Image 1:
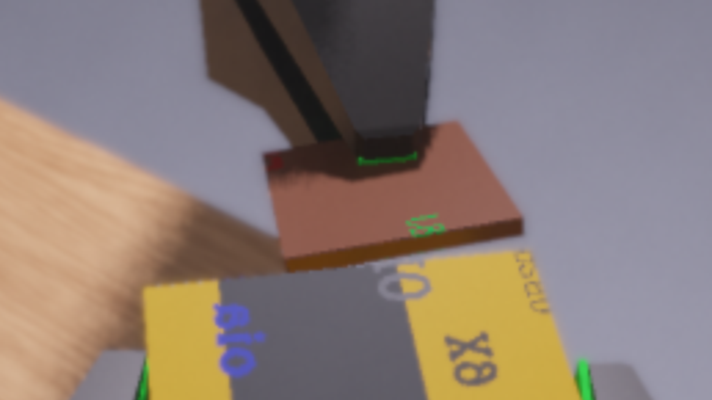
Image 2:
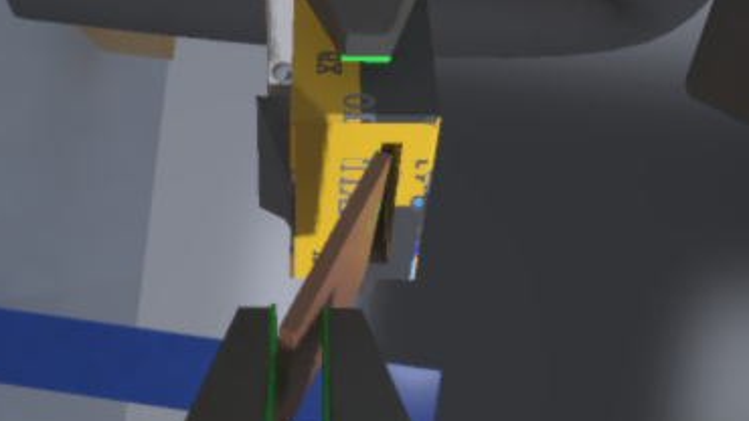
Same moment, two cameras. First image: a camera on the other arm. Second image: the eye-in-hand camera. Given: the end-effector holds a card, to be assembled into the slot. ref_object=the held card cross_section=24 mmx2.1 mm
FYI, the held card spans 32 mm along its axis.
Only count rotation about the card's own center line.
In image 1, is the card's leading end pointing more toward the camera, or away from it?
toward
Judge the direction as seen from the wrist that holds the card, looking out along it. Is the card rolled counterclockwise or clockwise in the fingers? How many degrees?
clockwise, 5°
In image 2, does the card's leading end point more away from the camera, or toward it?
away
